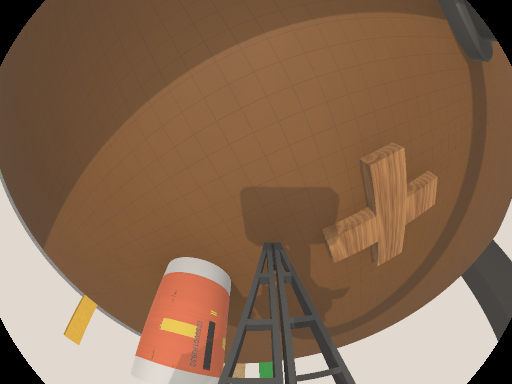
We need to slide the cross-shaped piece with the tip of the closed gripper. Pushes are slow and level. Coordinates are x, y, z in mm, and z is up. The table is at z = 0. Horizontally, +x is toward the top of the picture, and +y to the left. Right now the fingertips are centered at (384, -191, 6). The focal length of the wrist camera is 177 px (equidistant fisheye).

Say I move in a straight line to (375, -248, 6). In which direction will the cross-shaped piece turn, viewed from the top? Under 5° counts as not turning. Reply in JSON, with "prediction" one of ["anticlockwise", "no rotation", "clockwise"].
{"prediction": "anticlockwise"}

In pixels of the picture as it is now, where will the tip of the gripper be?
(348, 249)

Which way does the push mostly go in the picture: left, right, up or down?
right

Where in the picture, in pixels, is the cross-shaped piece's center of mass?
(388, 216)
